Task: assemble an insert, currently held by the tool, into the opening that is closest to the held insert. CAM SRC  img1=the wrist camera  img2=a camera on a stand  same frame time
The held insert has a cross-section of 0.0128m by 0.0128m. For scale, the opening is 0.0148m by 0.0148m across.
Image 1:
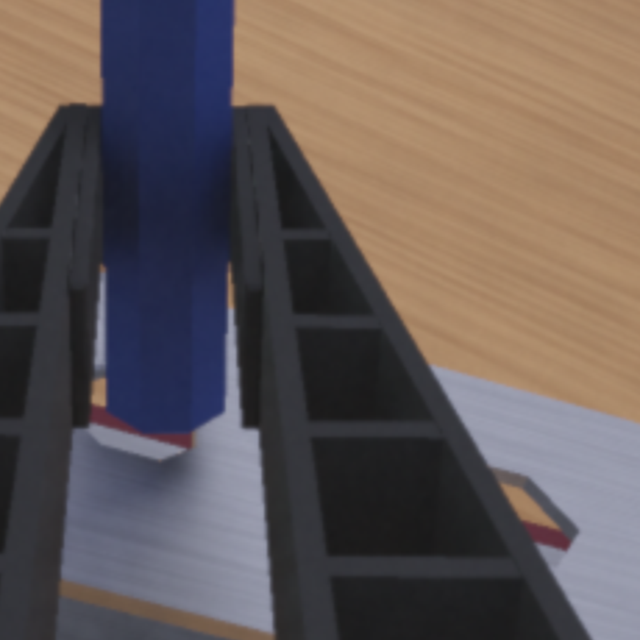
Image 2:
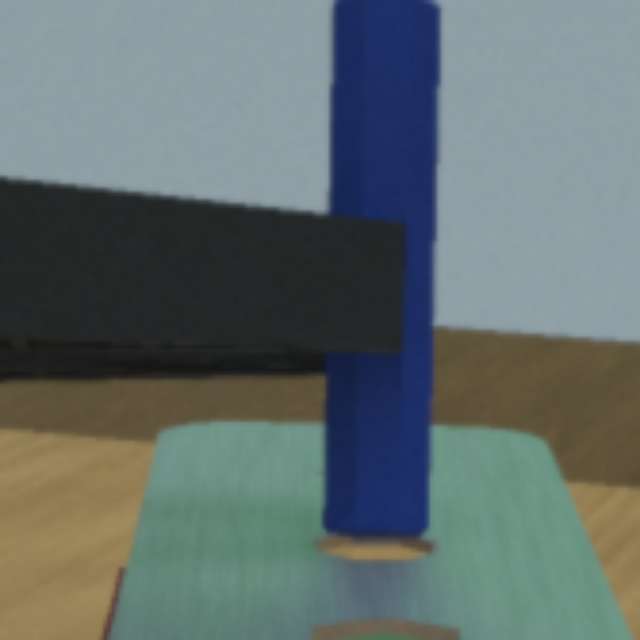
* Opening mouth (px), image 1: (133, 409)
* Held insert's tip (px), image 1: (165, 404)
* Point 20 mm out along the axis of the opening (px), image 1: (190, 257)
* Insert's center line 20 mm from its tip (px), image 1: (166, 242)
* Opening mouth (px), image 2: (376, 544)
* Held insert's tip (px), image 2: (375, 534)
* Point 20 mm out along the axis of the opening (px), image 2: (378, 377)
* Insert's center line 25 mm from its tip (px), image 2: (379, 322)
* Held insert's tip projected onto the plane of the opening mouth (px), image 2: (374, 550)
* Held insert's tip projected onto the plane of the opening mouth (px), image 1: (160, 418)

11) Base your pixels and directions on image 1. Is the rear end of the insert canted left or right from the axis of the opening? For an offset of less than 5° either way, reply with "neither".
Left

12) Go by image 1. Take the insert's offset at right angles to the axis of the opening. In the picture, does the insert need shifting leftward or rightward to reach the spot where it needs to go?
It needs shifting leftward.

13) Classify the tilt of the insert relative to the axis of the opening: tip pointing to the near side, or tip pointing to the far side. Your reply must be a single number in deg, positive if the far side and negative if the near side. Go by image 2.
-18

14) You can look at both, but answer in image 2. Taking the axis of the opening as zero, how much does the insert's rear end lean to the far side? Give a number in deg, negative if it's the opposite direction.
18
